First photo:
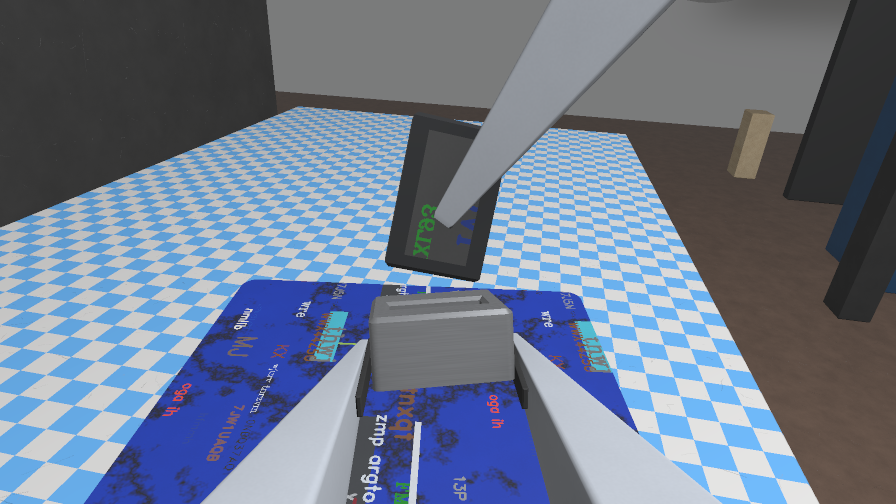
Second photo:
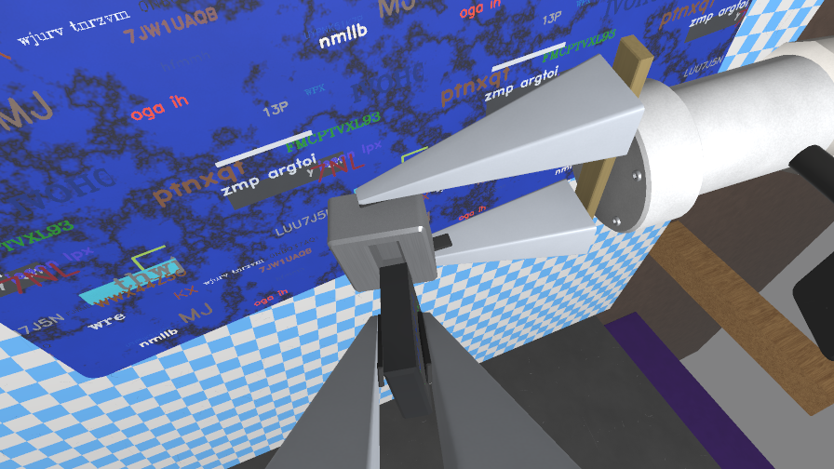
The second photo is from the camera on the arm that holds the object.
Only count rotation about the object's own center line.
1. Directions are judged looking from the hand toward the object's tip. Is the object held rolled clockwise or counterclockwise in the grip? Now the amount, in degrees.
10.4° counterclockwise
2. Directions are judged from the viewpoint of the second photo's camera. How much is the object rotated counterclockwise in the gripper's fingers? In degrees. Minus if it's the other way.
10.4
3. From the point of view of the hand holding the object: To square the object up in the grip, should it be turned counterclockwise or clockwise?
clockwise
